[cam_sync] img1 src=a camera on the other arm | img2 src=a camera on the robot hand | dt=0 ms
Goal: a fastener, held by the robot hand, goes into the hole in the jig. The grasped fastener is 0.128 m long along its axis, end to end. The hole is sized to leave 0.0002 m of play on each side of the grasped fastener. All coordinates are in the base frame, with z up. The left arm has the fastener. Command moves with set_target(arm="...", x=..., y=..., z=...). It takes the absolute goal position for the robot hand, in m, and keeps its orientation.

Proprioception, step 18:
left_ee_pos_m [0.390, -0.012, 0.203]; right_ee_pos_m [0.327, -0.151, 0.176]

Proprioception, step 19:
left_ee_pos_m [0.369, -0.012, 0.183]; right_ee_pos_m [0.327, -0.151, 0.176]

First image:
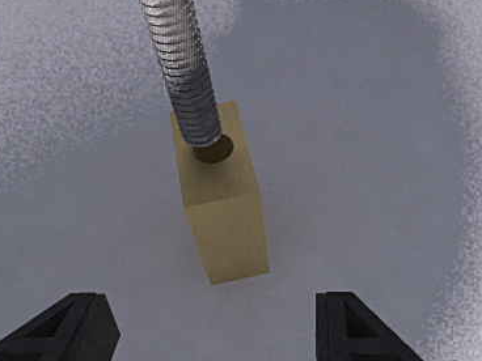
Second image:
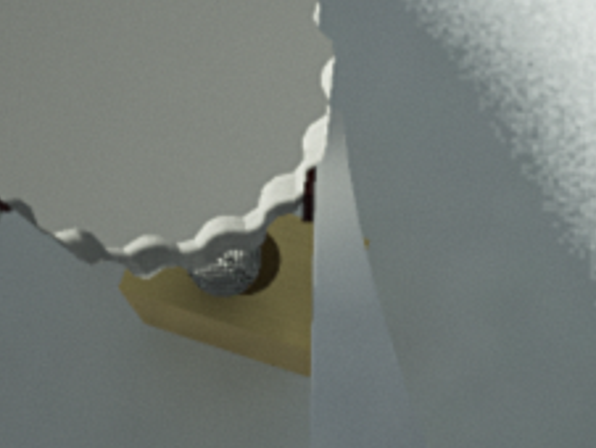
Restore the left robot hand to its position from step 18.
set_target(arm="left", x=0.390, y=-0.012, z=0.203)
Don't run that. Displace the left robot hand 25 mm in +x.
set_target(arm="left", x=0.394, y=-0.012, z=0.183)
